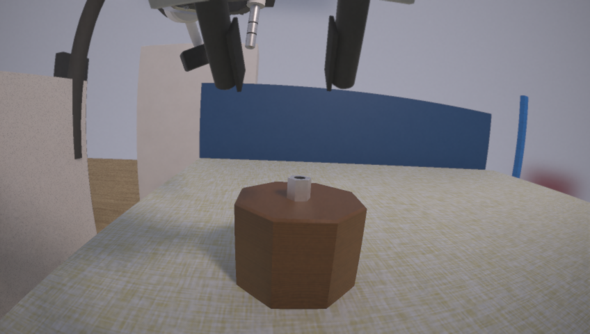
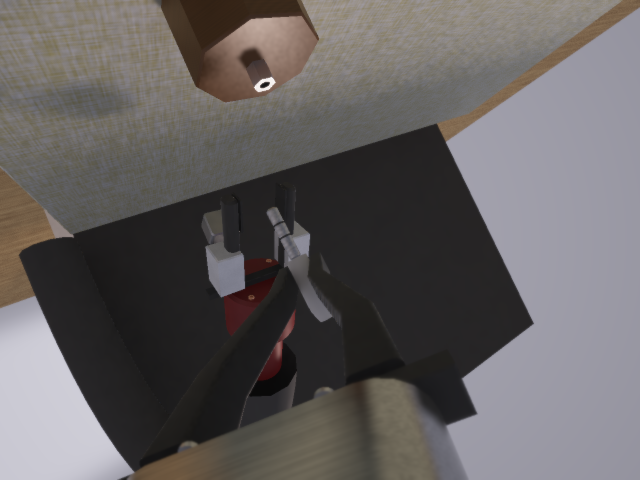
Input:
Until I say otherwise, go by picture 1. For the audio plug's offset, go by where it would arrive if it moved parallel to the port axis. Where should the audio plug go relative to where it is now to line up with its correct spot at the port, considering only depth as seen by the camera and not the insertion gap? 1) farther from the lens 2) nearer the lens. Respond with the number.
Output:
2

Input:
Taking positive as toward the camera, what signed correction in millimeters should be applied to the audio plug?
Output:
+11.6 mm

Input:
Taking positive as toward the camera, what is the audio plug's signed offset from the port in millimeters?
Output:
-11.6 mm

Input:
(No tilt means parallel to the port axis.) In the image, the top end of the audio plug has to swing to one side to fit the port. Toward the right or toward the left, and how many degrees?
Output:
Toward the left, 2.4°

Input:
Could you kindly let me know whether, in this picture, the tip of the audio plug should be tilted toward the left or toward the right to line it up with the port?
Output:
The tip should be tilted toward the right.

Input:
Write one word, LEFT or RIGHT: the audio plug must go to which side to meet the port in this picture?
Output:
RIGHT
